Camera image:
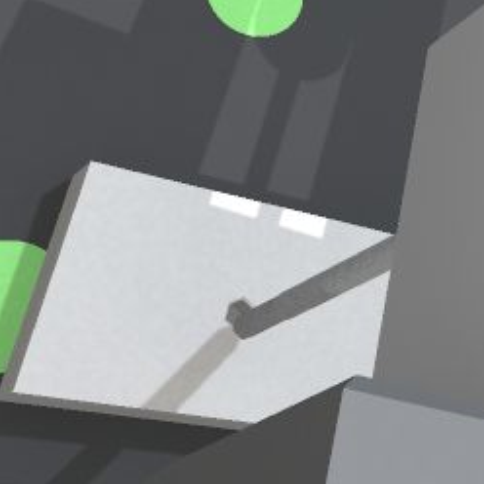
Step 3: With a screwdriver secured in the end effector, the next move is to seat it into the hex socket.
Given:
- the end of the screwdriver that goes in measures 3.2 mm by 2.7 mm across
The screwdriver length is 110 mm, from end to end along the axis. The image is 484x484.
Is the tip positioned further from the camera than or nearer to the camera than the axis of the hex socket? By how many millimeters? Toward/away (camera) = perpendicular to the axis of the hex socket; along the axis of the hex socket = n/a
Nearer, 1 mm
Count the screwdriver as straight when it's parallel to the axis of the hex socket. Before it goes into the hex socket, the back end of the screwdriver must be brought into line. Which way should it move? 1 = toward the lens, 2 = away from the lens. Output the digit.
1
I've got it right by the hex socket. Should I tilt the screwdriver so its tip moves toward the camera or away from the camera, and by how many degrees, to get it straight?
Tip away from the camera, 6°
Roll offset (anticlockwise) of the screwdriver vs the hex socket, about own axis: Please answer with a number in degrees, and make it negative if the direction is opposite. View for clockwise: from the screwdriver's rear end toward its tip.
-3
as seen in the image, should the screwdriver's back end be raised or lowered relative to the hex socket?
it should be lowered.
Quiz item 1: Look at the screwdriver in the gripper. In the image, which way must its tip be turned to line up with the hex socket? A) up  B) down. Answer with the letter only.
A
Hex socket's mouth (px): (240, 313)
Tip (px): (244, 327)
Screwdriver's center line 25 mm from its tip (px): (357, 269)
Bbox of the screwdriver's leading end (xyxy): [232, 314, 255, 339]
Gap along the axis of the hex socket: 2 mm
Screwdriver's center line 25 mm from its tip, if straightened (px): (338, 289)
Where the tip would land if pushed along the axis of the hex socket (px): (236, 330)
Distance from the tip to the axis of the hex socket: 2 mm
